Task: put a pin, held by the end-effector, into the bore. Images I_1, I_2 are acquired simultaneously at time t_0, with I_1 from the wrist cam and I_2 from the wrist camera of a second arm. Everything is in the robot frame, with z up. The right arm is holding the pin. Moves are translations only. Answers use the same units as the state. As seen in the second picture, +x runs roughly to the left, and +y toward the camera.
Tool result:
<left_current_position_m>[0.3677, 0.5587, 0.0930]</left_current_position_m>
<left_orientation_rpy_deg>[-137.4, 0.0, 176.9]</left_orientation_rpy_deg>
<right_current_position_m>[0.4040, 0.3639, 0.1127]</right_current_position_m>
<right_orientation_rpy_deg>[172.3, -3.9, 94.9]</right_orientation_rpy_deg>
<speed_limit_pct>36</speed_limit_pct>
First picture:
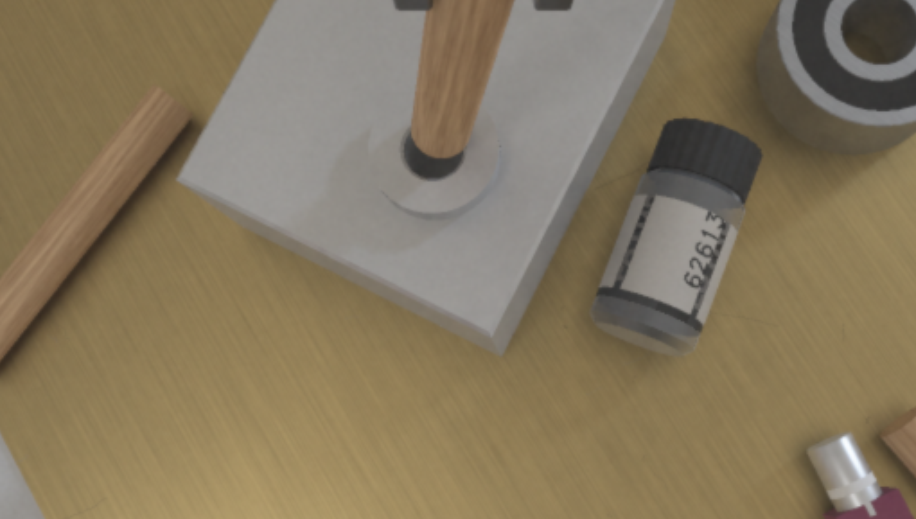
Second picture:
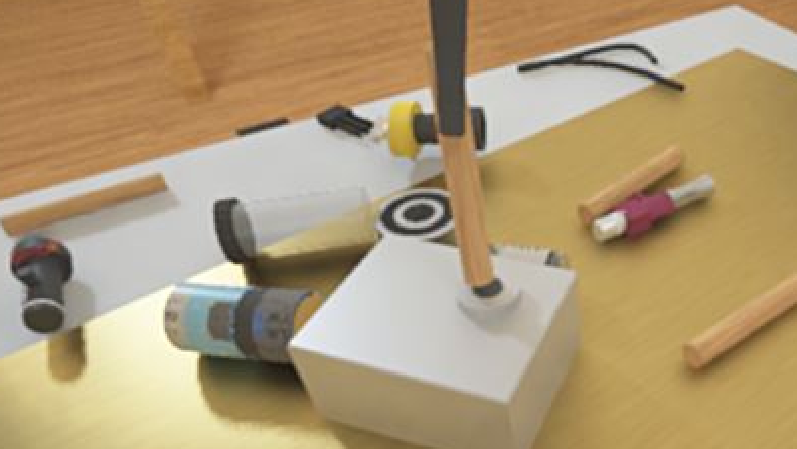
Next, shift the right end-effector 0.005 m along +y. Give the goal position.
[0.4040, 0.3689, 0.1127]
